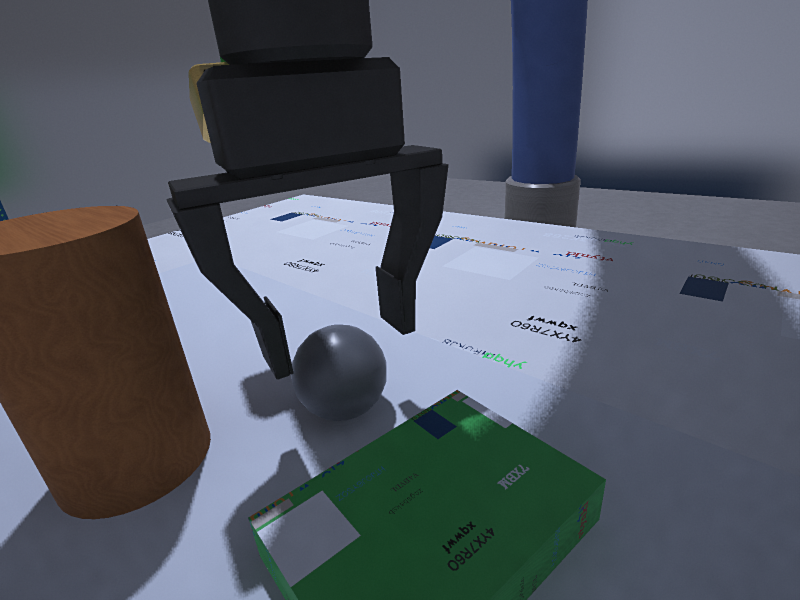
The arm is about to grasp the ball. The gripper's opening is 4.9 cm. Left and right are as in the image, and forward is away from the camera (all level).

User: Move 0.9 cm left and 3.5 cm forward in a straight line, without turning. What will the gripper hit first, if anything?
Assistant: Nothing
